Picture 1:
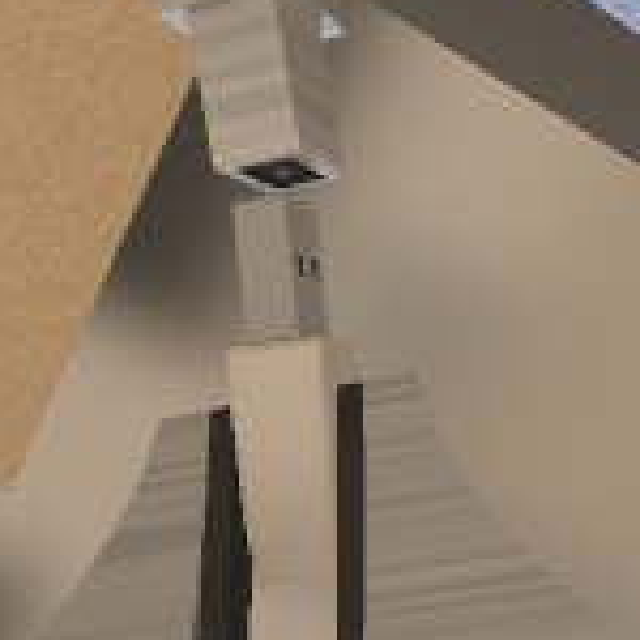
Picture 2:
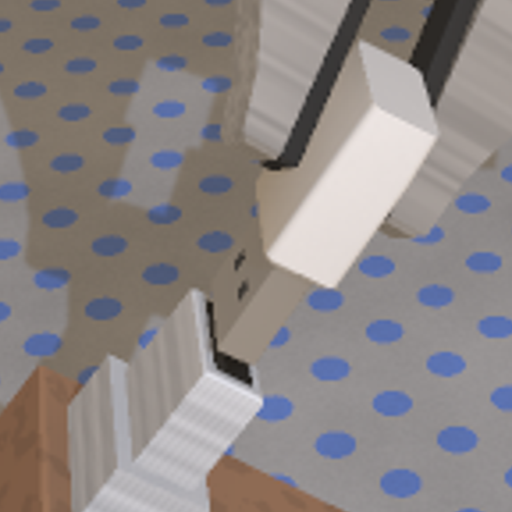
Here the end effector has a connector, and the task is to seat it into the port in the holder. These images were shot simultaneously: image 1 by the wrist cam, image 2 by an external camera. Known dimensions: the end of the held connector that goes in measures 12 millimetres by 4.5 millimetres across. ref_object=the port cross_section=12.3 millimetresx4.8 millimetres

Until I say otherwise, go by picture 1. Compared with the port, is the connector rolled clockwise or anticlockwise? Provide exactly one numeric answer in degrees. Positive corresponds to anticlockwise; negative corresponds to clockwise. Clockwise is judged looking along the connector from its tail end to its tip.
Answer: -2
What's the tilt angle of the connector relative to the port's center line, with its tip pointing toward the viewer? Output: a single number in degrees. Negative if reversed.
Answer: 2
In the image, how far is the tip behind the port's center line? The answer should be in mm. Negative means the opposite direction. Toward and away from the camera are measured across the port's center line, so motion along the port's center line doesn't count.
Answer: 0.9
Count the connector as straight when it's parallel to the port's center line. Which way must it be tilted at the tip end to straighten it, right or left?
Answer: left
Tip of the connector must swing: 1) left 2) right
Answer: 1
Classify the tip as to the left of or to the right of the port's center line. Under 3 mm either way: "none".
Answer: none
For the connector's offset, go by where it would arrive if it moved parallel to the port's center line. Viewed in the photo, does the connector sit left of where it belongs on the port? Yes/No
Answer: Yes
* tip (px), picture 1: (275, 205)
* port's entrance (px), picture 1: (283, 174)
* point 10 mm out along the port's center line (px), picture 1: (303, 289)
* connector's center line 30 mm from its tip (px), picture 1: (314, 549)
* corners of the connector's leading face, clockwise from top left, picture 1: (230, 201), (282, 193), (316, 209), (268, 216)
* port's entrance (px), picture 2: (228, 342)
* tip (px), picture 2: (231, 324)
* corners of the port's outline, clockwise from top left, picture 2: (204, 298), (241, 317), (253, 388), (215, 369)
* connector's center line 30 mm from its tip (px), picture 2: (387, 102)
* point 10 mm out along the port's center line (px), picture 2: (284, 272)
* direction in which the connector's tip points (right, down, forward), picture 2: [-0.54, 0.80, 0.27]
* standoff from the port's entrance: 2.3 mm
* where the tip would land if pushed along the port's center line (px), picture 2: (218, 340)
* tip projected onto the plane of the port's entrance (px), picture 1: (270, 179)
